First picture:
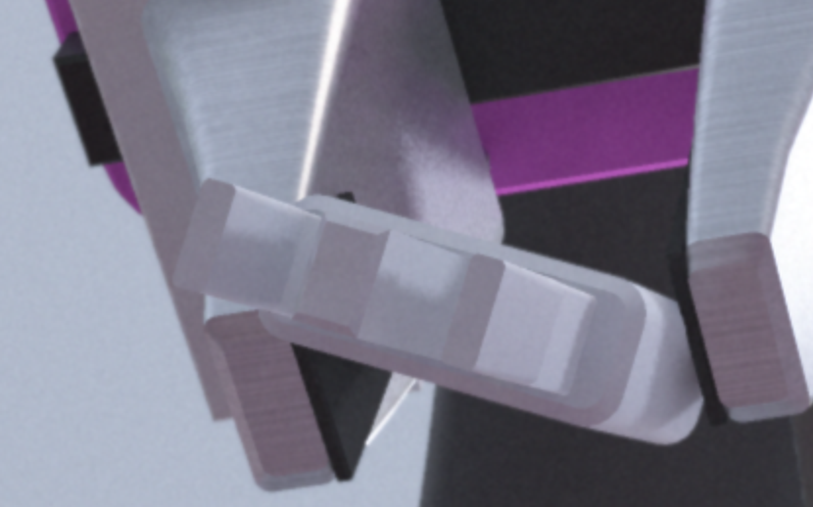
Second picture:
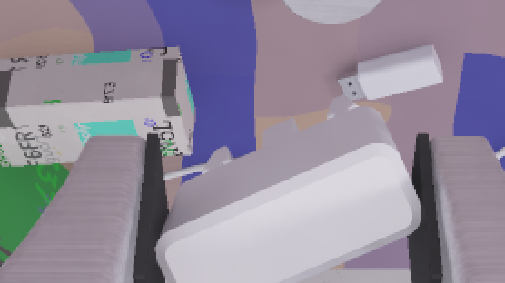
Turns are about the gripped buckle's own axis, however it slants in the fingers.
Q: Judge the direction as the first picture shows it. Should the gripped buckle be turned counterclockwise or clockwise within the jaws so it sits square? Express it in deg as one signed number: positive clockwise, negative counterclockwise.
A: -24

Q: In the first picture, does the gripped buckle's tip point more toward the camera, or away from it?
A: toward

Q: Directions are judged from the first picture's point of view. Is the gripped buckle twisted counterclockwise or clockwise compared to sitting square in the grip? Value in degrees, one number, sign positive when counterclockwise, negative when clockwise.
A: -24
